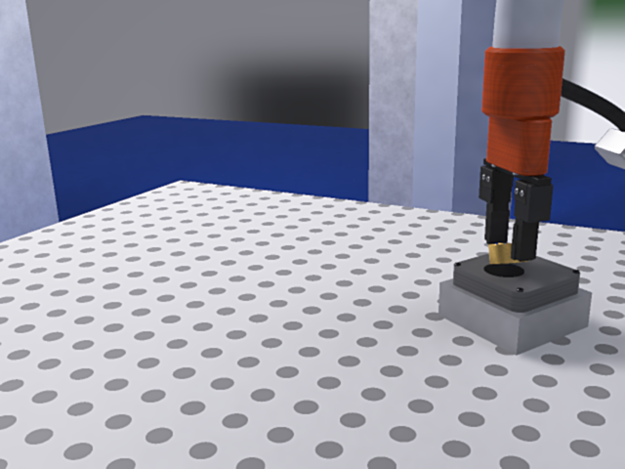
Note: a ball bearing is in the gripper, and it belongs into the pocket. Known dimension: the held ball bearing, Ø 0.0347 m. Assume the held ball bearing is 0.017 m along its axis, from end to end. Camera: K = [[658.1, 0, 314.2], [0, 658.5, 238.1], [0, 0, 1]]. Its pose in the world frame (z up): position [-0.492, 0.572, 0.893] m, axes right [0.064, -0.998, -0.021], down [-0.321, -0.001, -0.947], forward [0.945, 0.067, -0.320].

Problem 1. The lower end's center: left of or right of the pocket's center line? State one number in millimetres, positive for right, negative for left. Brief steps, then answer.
Lower end at (509, 262), pocket at (503, 269)
Gap along the axis ≈ 6.8 mm
Pushed straight in, it lands at (509, 269)
Its miss has a component of 5.1 px right
Scale that way ≈ 1.16 px/mm
Offset = 5.1 / 1.16 = 4.4 mm
=> 4.4

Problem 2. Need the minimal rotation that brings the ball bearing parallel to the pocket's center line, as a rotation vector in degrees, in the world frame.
[5, -19, 0]

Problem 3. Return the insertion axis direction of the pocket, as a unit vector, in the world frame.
[0.00, 0.00, -1.00]

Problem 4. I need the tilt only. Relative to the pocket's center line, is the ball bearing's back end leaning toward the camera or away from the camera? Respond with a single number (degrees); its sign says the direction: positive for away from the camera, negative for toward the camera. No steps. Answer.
18
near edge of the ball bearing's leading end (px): (508, 263)
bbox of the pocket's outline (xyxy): [484, 262, 524, 277]
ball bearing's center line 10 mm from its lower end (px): (508, 251)
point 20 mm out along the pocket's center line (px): (505, 248)
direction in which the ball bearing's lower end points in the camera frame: [0.08, 1.00, -0.02]
